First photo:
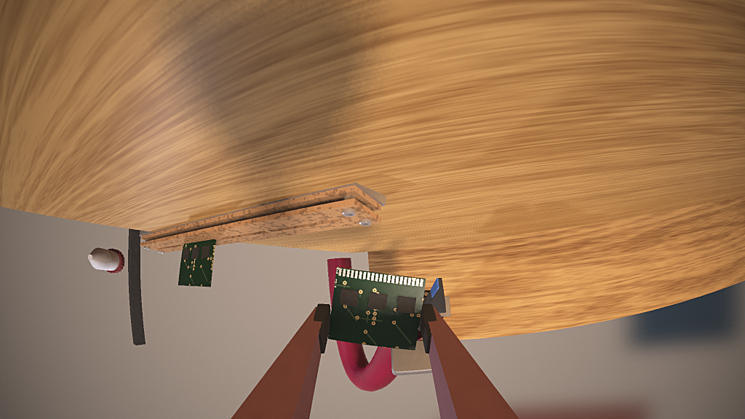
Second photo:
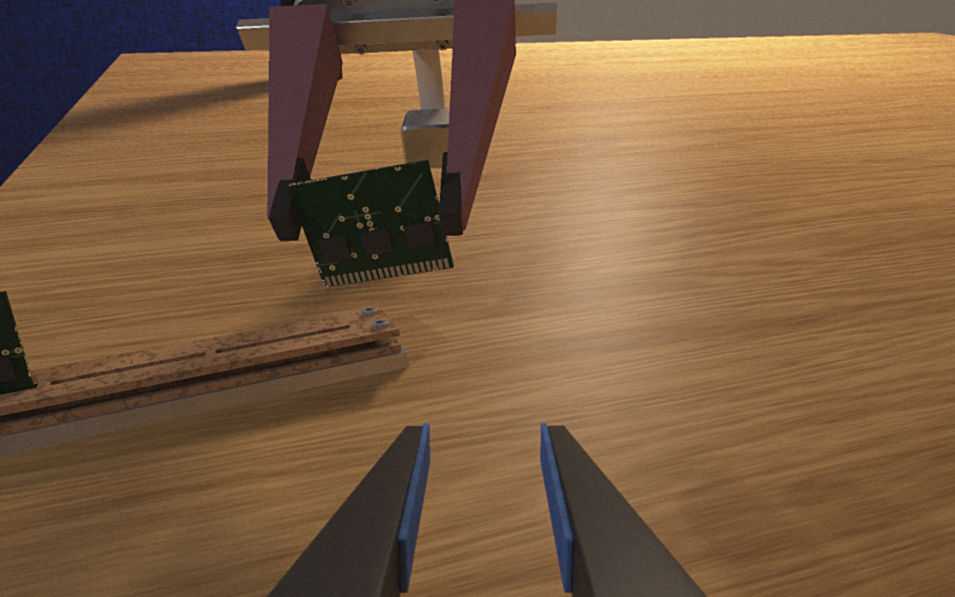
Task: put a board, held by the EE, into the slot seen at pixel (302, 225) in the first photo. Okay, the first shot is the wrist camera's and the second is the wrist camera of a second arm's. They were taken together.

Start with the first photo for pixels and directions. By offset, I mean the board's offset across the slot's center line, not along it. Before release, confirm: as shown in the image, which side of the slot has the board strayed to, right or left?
Right
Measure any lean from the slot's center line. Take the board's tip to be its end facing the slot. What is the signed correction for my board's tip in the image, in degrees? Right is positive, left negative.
-5.9°
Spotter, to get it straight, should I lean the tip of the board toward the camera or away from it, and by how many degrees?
Away from the camera, 14.2°
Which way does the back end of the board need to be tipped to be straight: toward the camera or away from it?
The back end needs to be tipped toward the camera.
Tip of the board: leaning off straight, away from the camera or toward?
Toward
